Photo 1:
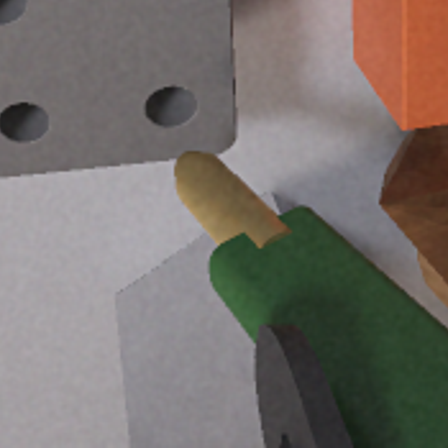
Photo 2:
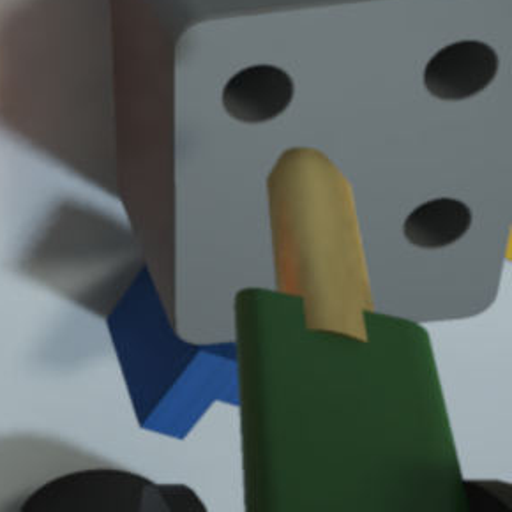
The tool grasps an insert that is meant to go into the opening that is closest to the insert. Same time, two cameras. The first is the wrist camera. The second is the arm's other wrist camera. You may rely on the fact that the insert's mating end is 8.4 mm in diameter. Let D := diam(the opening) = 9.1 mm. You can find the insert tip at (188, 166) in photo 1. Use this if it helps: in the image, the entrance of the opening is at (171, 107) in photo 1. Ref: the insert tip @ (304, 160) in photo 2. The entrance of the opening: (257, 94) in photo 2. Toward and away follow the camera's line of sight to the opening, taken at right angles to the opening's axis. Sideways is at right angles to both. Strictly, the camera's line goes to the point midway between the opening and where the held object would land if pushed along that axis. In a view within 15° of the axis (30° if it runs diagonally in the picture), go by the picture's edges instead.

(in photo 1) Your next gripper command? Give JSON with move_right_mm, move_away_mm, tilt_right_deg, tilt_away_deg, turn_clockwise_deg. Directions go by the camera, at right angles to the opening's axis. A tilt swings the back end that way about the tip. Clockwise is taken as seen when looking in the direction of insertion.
{"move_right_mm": -0.3, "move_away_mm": 0.2, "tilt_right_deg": -22, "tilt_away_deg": 13, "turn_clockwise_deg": 0}
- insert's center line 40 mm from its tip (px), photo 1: (421, 417)
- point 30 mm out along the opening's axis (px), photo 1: (218, 292)
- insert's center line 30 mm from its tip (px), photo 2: (346, 463)
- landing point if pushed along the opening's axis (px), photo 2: (255, 96)
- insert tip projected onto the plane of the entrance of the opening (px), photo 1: (172, 106)
